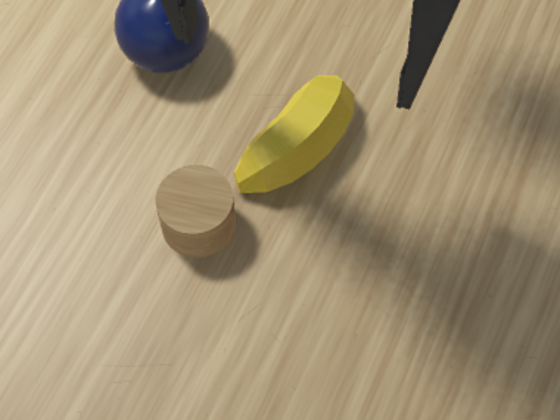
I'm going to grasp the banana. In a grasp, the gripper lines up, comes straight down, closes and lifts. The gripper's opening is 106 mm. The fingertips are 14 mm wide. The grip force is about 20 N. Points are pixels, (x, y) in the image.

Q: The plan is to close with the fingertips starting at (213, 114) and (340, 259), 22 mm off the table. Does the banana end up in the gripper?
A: No
